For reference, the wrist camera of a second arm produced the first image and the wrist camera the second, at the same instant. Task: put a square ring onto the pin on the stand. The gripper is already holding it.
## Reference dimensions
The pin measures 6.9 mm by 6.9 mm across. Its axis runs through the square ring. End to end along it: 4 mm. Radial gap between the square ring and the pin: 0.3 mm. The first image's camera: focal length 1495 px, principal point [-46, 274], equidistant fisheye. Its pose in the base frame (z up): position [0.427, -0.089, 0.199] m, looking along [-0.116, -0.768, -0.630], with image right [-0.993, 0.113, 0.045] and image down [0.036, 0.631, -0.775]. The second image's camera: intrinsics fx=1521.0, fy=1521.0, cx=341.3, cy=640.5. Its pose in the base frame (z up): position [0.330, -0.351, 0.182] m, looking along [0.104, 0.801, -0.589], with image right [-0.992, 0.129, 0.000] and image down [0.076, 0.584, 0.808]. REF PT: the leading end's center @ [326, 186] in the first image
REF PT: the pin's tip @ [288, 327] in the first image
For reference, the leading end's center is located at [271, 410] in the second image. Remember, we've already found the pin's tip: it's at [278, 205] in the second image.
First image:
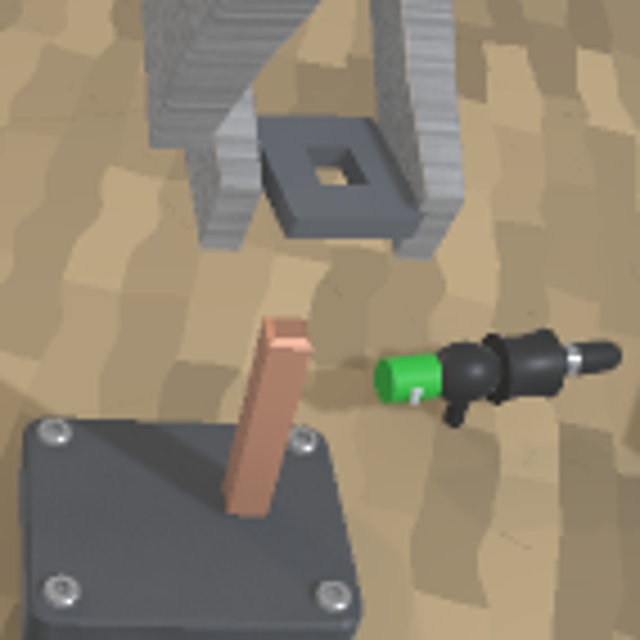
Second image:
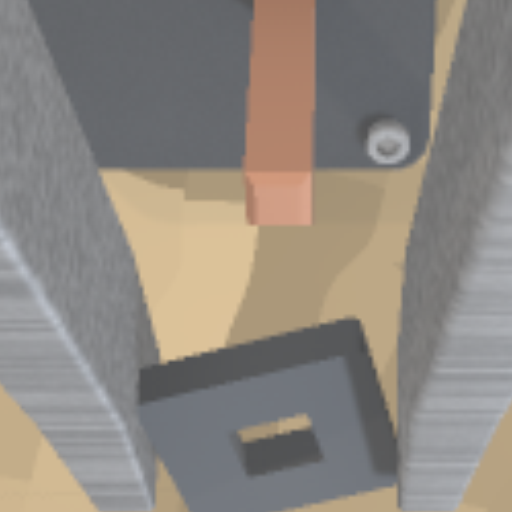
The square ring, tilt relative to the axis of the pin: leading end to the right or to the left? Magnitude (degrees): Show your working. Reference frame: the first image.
Leading end at [326, 186]
10 mm back along its center line: [350, 134]
If it were straight, that would be at [339, 128]
The difference has a component of 11.6 px to the right
At about 7.21 px/mm, that's 11.6 / 7.21 = 1.6 mm
Its tail end leans asin(1.6 / 10) = 9° that way, so its leading end points to the left
So: left, 9°
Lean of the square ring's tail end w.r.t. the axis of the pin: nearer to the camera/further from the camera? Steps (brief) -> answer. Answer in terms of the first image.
Leading end at [326, 186]
10 mm back along its center line: [350, 134]
If it were straight, that would be at [339, 128]
The difference has a component of 2.9 px nearer to the camera
At about 3.77 px/mm, that's 2.9 / 3.77 = 0.8 mm
Its tail end leans asin(0.8 / 10) = 5° that way, so its leading end points further from the camera
So: nearer
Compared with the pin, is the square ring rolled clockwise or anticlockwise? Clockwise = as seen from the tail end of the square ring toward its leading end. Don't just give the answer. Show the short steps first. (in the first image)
Across its leading end, its midline runs from [260, 186] to [389, 187]
Matched to the pin, that would run from [256, 175] to [393, 198]
So it's rolled about 12° anticlockwise
So: anticlockwise
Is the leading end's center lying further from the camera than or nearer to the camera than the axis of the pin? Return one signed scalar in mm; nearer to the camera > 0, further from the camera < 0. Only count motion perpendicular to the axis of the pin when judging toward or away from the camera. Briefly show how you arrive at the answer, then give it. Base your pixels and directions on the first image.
The first image: leading end at [326, 186], pin at [288, 327]
The second image: leading end at [271, 410], pin at [278, 205]
Let g be the gap along the axis, d the offset away from the first image's camera, and s the offset to the right in the first image
s ≈ 0.5 mm
In the first image it looks 20.7 mm out along the axis: 0.78 g + 0.63 d = 20.7
In the second image it looks 18.5 mm out along the axis: 0.62 g - 0.76 d + 0.19 s = 18.5
Solving: g = 27.8 mm, d = -1.5 mm
So: +1.5
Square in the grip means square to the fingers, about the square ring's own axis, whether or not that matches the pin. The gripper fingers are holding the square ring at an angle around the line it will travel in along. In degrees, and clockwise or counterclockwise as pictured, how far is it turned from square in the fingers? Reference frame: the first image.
12 degrees, counterclockwise
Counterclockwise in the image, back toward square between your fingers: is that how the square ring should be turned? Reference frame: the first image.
No
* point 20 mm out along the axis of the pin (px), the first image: [313, 224]
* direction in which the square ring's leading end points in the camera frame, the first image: [-0.17, 0.68, 0.71]
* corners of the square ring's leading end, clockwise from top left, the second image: [128, 368], [358, 312], [400, 448], [196, 495]
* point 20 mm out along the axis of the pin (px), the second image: [273, 339]
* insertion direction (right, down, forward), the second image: [0.00, -0.81, 0.59]
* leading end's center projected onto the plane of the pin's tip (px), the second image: [279, 218]
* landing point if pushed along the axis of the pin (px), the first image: [290, 334]
